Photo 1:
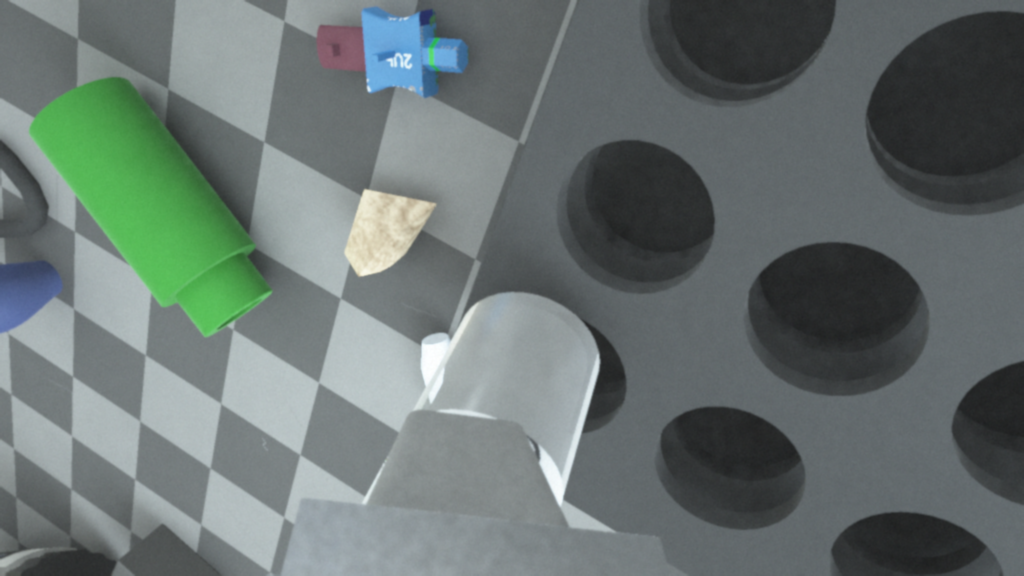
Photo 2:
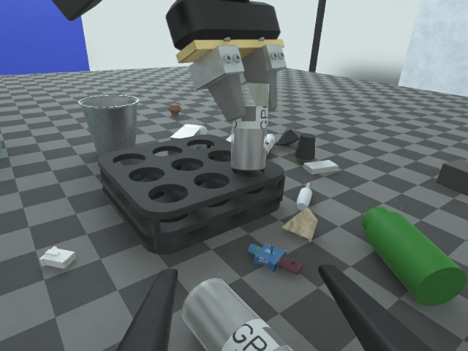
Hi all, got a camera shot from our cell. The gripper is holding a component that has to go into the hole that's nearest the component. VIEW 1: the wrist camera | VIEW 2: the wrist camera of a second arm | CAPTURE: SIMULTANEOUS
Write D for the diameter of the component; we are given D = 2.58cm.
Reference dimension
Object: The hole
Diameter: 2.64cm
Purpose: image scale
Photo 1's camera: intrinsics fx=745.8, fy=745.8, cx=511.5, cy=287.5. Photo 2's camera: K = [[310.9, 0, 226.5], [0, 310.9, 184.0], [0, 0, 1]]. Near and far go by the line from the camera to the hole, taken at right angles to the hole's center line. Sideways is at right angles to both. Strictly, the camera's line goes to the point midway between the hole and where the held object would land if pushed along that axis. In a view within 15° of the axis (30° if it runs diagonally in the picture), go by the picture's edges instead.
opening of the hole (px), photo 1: [558, 374]
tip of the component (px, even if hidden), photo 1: [529, 348]
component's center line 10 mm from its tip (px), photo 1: [514, 385]
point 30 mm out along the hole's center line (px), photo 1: [490, 469]
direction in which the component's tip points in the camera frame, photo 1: [0.27, -0.56, 0.78]
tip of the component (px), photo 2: [248, 167]
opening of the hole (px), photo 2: [248, 169]
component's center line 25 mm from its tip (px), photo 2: [249, 134]
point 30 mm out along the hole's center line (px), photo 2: [250, 132]
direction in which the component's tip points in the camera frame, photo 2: [-0.02, 0.97, 0.26]
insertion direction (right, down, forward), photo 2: [-0.03, 0.89, 0.46]
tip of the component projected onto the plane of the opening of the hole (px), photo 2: [247, 174]
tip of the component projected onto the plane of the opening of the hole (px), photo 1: [540, 334]

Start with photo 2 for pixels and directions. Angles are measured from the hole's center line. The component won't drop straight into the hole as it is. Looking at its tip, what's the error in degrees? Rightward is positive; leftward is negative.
+2°

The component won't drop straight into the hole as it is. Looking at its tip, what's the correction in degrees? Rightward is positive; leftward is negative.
-2°

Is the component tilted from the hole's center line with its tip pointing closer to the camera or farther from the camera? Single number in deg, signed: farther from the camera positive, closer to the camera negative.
-12

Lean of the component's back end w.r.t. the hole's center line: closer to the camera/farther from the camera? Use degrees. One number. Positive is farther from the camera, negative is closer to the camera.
+12

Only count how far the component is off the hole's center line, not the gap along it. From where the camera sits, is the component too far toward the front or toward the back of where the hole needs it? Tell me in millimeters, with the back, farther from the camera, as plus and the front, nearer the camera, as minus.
-8 mm

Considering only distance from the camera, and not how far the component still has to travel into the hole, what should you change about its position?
Move it farther from the camera
